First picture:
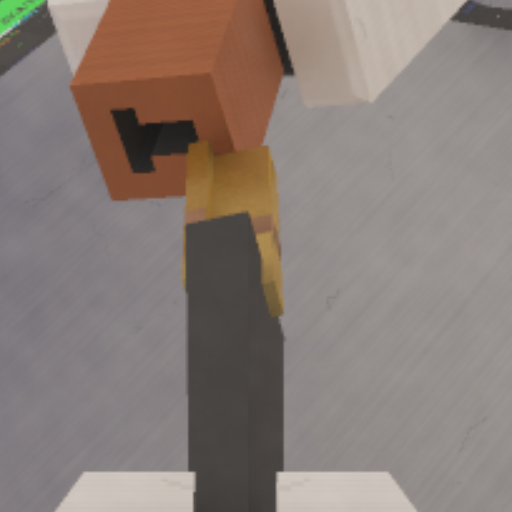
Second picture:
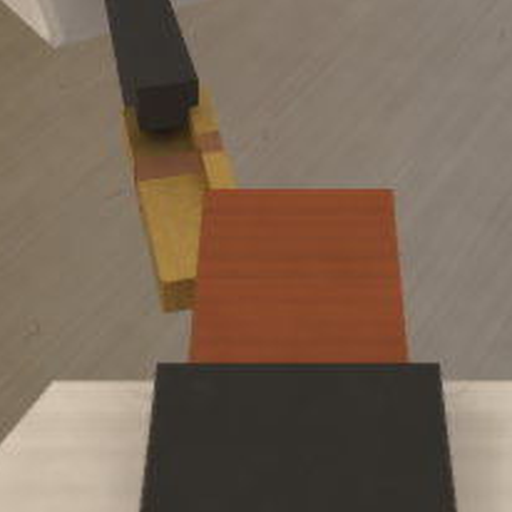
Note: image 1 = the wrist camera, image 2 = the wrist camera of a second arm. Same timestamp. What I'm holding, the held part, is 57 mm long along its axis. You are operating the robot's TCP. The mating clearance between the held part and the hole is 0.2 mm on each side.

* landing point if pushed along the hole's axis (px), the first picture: (237, 159)
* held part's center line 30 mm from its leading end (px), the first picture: (236, 417)
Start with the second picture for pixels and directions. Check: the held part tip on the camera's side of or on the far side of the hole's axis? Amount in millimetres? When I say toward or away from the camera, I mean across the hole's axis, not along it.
far side, 2.9 mm
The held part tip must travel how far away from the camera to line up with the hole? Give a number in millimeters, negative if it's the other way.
-2.9
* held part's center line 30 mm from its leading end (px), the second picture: (140, 31)
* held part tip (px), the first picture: (235, 167)
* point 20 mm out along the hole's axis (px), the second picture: (298, 101)
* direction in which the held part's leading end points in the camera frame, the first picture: [0.01, -0.38, 0.93]
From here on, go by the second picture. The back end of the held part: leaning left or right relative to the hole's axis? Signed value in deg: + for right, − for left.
-14
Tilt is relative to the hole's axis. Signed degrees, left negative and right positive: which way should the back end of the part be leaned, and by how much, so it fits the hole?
+14°
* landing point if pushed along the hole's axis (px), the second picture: (207, 300)
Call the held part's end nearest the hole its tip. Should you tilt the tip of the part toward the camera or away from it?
toward
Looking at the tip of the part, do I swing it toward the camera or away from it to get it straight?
Toward
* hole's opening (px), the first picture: (159, 139)
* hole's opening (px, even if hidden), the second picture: (298, 266)
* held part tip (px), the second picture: (208, 290)
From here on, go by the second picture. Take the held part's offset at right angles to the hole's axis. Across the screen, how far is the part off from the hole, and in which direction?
5.8 mm to the left
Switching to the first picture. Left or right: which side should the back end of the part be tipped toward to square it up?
Left
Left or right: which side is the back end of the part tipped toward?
Right
